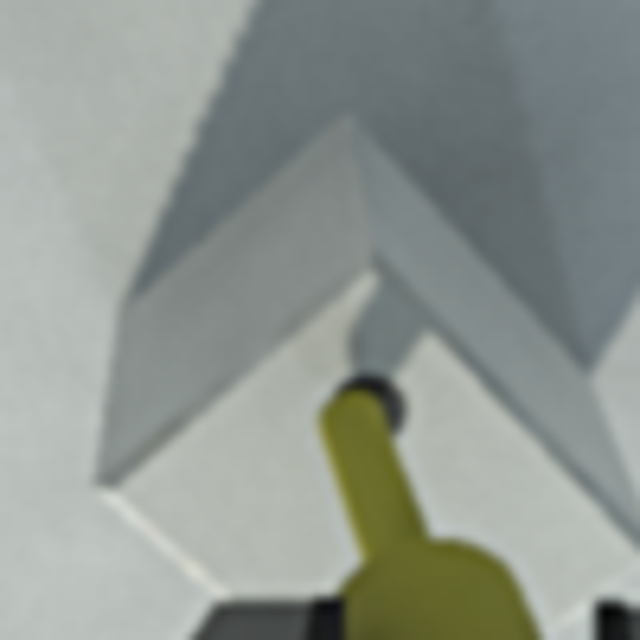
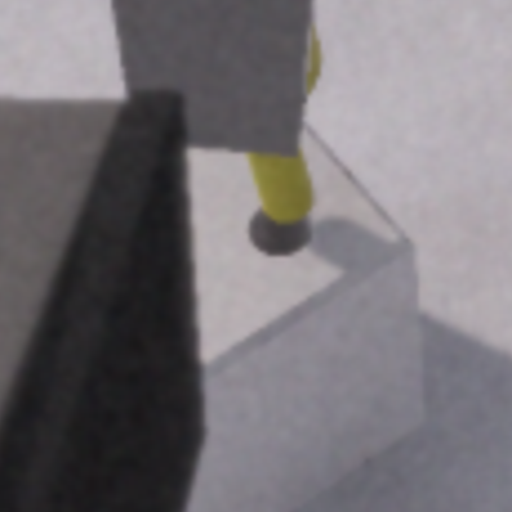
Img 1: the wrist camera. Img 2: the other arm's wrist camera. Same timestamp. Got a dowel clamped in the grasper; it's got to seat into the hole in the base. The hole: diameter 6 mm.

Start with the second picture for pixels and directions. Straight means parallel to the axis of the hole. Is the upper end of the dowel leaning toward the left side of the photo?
Yes

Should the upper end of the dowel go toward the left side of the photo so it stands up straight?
No

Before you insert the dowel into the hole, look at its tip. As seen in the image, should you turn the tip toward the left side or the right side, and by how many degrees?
The left side, 5 degrees

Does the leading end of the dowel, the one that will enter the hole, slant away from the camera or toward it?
away

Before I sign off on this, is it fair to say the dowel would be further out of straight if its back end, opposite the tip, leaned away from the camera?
No

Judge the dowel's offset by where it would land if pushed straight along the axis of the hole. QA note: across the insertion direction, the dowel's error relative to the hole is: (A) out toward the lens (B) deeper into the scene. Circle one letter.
B

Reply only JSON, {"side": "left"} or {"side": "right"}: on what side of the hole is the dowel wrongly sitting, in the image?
{"side": "right"}
